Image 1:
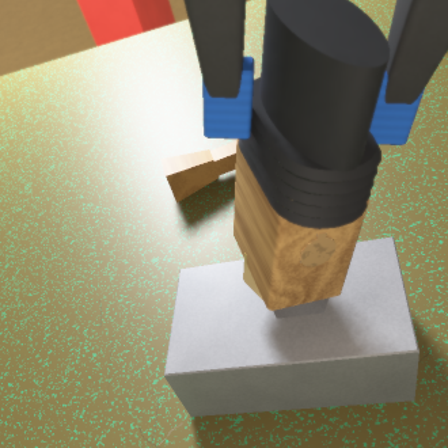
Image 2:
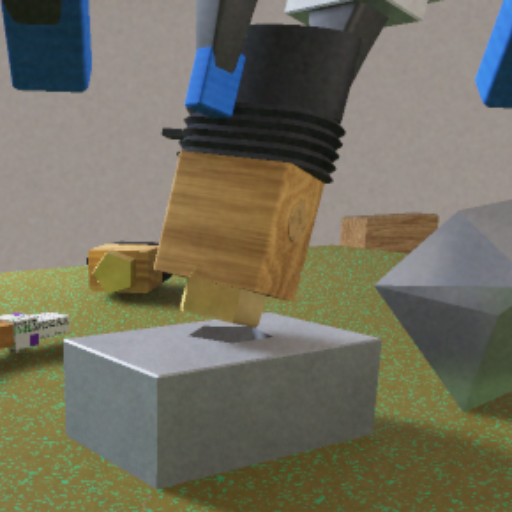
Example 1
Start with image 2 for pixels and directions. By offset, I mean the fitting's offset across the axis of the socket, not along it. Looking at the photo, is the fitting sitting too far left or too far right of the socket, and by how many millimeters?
Too far left, 3.8 mm
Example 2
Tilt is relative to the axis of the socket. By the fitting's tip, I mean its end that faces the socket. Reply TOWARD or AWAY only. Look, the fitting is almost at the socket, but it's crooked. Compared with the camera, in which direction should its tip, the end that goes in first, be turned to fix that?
AWAY
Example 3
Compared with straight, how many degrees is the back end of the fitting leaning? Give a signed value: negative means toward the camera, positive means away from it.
+10°
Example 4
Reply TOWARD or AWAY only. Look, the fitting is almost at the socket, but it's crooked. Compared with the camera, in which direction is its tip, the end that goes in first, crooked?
TOWARD
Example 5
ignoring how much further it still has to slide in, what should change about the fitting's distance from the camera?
make it farther
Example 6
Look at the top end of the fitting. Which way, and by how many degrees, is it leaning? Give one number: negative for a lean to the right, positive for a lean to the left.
-12°
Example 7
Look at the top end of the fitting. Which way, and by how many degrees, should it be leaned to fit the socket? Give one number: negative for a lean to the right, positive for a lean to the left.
+12°
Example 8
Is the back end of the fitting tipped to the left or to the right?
right
